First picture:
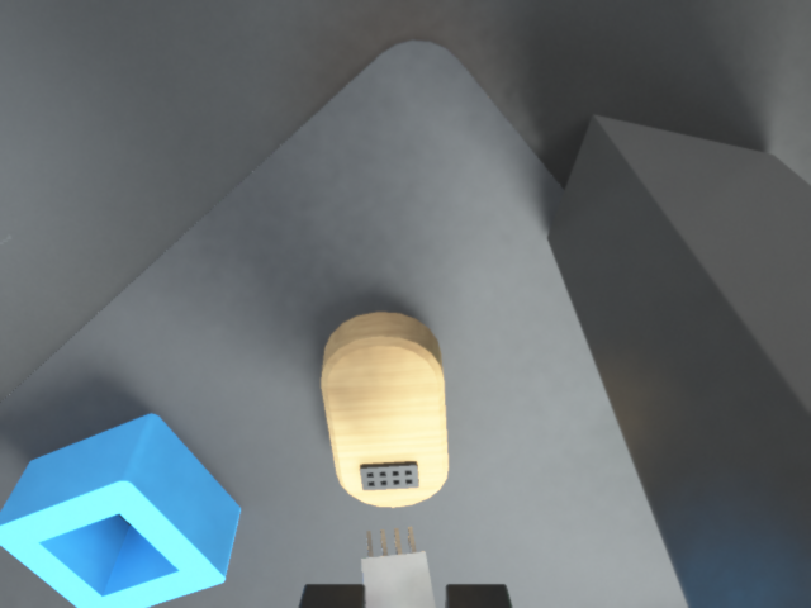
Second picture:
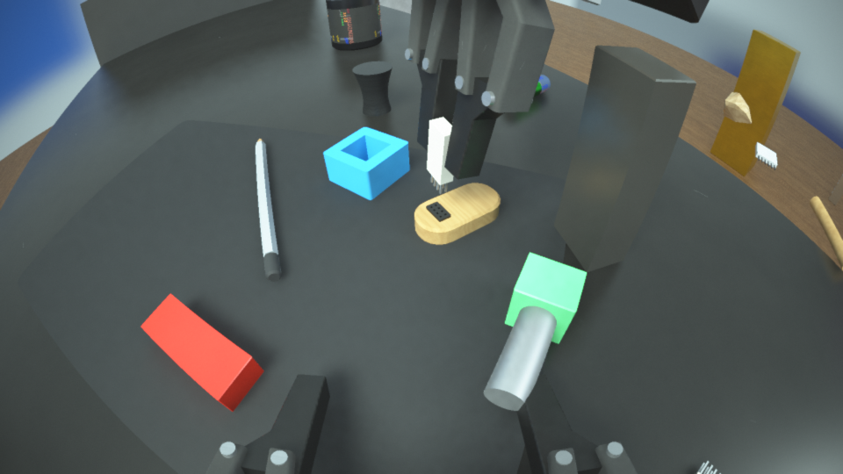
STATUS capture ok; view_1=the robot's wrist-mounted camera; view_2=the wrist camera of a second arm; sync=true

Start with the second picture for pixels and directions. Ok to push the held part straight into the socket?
Not yet. Swing the held part's tail end 4° left and 6° to the far side, pivoting on its tip. Twist it 4° counterclockwise, as seen from its tail end. Then push it straight in.
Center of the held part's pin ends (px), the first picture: (389, 534)
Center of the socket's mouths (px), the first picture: (389, 478)
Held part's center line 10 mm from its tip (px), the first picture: (395, 582)
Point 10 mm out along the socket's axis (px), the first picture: (389, 518)
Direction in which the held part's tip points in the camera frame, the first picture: [-0.13, -0.54, 0.83]
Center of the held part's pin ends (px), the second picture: (438, 186)
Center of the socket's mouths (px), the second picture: (438, 210)
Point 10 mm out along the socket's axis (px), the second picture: (438, 193)
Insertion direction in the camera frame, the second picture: [0.03, 0.70, 0.72]
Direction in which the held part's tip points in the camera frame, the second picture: [-0.03, 0.62, 0.78]
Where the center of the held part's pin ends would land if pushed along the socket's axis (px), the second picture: (438, 210)
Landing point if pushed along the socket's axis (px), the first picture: (389, 478)
